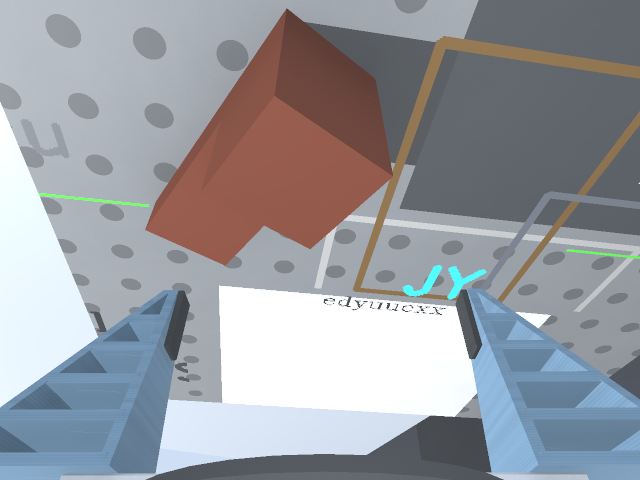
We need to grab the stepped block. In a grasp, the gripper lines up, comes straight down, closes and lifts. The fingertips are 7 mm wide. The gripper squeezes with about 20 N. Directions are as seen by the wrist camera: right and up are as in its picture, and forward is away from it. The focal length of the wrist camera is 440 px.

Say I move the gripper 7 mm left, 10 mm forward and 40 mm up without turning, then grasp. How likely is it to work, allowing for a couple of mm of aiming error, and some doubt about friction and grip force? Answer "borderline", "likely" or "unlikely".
borderline

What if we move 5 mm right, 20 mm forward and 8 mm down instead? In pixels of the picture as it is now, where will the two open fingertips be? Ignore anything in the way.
(220, 312) and (453, 311)
